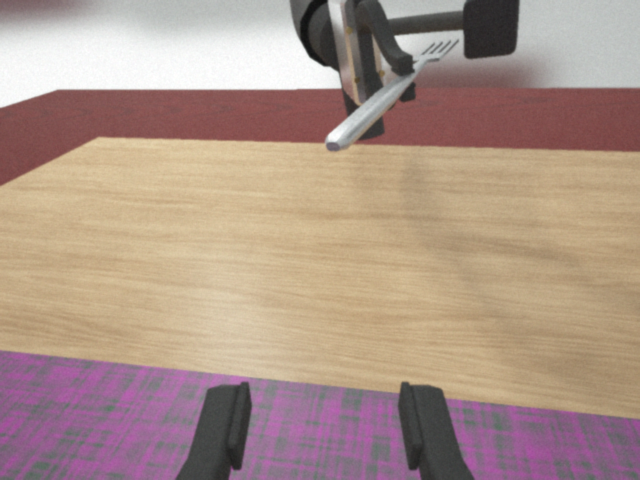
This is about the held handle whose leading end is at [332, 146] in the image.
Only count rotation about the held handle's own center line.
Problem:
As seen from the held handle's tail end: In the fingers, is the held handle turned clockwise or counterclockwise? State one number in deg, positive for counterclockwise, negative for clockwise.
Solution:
-3

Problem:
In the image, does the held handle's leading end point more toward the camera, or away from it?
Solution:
toward
